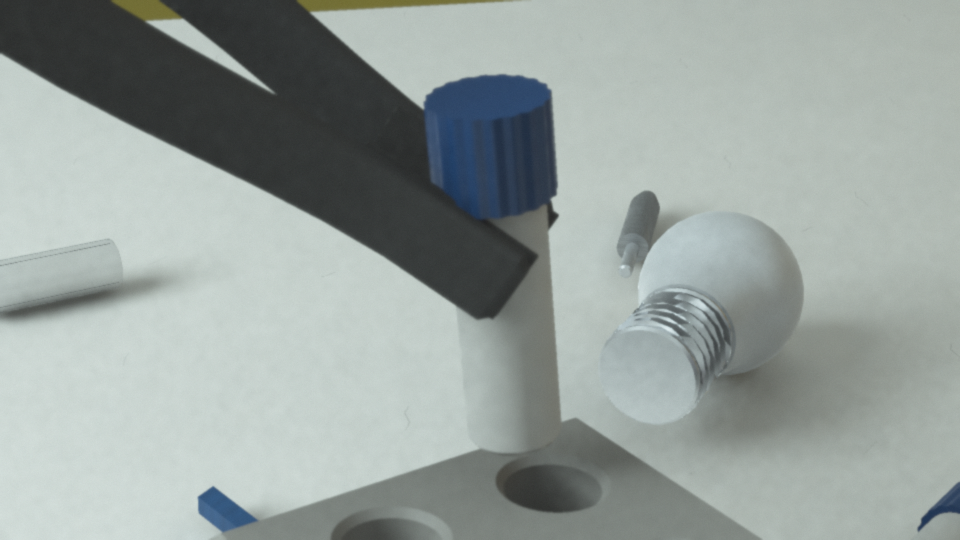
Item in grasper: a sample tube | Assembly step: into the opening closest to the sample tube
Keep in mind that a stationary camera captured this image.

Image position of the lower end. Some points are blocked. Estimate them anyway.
[515, 433]
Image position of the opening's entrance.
[553, 482]
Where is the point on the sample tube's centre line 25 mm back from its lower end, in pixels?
[503, 288]
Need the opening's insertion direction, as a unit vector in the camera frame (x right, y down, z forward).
[-0.02, 0.92, 0.40]
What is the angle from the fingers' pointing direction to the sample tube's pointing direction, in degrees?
54
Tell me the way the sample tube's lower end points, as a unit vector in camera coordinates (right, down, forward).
[0.08, 0.90, 0.44]
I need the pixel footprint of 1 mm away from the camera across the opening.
3.3
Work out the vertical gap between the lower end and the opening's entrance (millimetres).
8
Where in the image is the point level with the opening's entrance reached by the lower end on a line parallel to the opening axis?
[513, 476]
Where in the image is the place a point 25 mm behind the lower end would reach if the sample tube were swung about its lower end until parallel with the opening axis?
[520, 285]
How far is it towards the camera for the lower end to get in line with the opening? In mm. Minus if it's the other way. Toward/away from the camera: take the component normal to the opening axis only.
1
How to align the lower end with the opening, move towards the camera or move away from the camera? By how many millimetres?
1 mm towards
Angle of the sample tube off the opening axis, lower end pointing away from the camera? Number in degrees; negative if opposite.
3
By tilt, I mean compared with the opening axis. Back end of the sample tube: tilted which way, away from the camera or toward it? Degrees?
Toward the camera, 3°
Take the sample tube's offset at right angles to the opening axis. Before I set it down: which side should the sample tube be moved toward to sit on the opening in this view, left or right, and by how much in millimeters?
Right, 6 millimeters
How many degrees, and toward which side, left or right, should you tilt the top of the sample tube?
6 degrees, right
